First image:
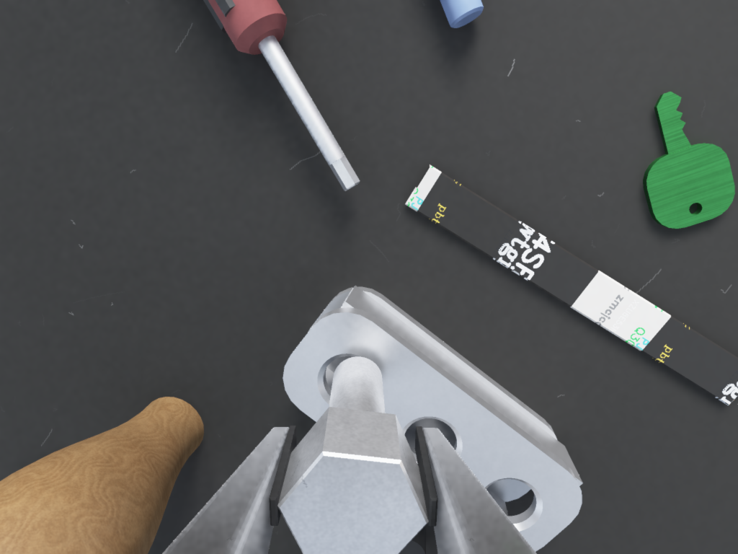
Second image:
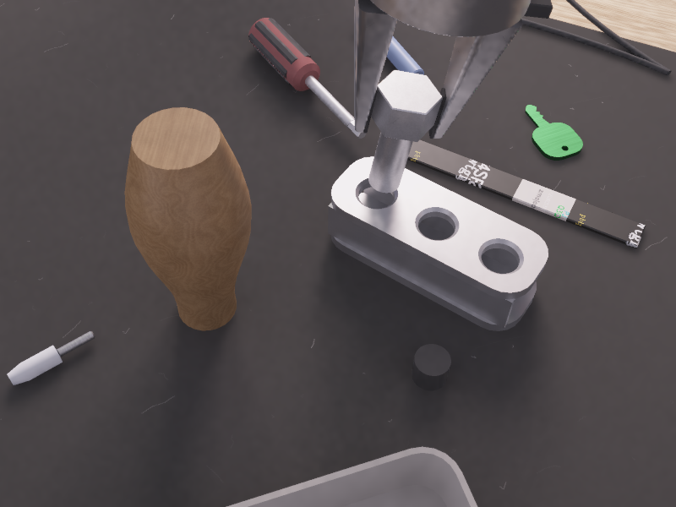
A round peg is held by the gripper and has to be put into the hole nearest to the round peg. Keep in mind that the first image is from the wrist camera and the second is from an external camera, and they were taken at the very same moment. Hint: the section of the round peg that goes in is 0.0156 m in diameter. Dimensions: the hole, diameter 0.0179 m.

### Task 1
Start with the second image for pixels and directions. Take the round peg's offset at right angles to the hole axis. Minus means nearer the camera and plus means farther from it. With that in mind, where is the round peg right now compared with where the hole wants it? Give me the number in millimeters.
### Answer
+4 mm
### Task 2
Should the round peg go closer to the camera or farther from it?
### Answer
Closer
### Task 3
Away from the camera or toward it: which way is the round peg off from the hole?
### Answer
away
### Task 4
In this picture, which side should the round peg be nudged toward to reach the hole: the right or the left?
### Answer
It should be nudged toward the left.
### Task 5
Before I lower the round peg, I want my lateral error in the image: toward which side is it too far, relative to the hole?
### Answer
The right.
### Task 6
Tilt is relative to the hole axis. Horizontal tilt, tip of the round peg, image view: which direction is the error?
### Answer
Left
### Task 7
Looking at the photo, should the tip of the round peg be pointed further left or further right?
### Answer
It should be pointed further right.
